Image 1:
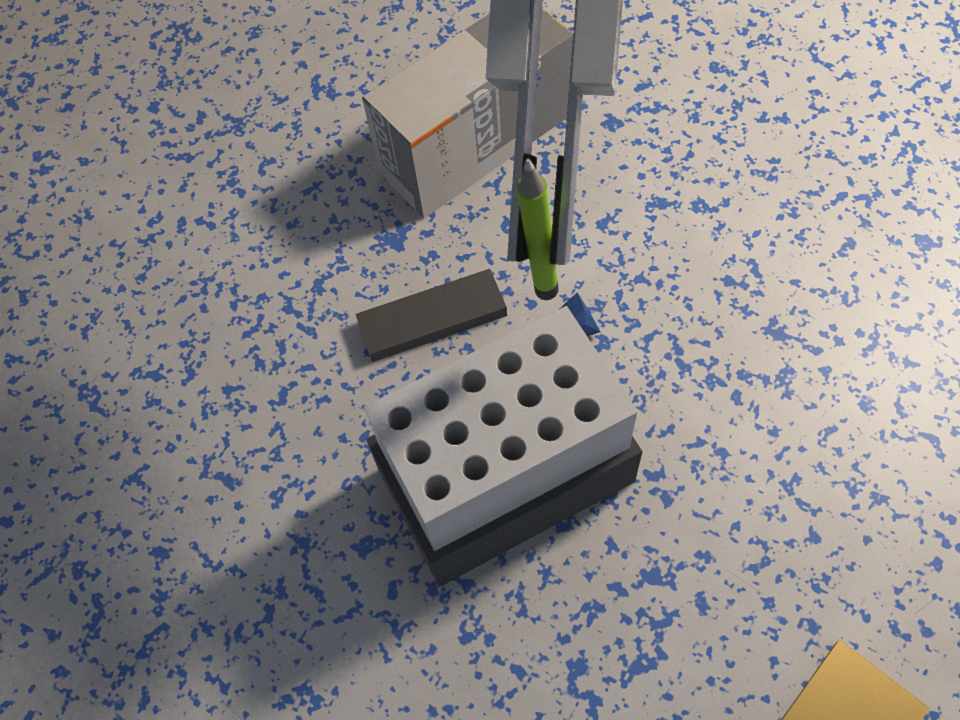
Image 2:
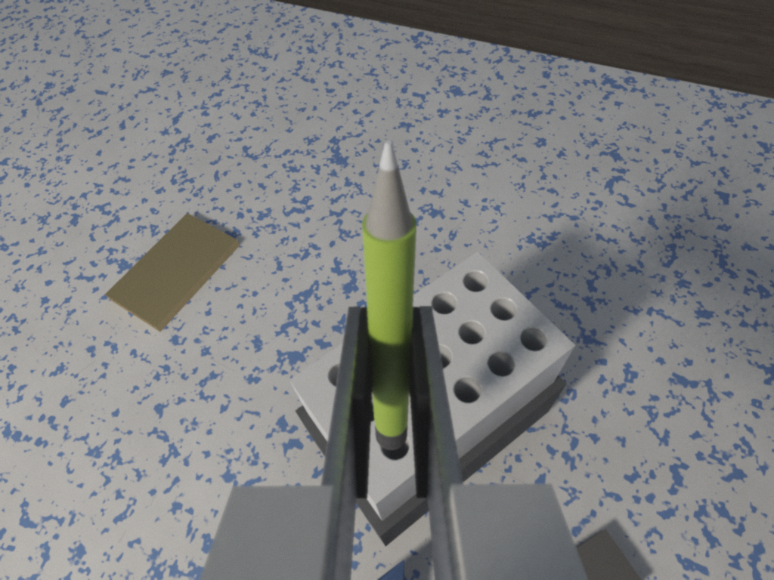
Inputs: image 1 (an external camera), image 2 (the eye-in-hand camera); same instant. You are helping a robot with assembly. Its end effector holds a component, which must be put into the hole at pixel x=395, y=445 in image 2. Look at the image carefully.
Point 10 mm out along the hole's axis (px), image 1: x=544, y=333
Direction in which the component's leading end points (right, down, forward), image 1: [0.12, 0.31, 0.94]
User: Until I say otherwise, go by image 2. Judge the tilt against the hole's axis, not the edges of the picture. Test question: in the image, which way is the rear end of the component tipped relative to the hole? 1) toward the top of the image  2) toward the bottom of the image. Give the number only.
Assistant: 1
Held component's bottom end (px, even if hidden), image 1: x=546, y=290
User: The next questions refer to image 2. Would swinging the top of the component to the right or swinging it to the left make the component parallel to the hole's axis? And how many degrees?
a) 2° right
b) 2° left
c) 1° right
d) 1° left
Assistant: b
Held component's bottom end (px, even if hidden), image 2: x=391, y=436
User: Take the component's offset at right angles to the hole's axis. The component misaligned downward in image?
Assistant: Yes
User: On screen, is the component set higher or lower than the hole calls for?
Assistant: lower
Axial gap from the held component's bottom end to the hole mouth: 0.0344 m
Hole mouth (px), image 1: x=544, y=345
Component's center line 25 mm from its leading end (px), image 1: x=543, y=264
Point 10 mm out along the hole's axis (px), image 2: x=394, y=437
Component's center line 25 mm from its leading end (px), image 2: x=391, y=395
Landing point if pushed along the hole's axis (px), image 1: x=546, y=331
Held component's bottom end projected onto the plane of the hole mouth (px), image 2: x=395, y=463
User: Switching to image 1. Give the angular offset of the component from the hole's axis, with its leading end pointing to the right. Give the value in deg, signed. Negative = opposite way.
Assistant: 3
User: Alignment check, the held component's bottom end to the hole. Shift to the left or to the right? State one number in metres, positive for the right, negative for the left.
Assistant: -0.0006
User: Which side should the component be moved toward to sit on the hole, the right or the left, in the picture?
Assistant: left
